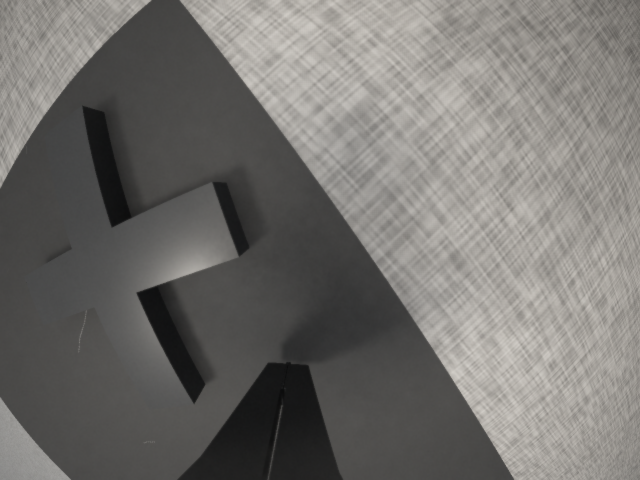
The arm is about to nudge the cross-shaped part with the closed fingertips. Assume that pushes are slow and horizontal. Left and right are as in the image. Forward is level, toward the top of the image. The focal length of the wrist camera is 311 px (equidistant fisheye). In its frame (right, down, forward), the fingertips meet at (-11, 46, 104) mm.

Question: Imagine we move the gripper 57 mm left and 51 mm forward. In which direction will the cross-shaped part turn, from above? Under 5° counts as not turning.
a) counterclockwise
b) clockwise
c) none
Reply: a

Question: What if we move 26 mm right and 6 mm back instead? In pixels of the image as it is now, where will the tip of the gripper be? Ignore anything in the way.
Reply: (359, 383)

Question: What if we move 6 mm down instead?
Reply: (290, 361)
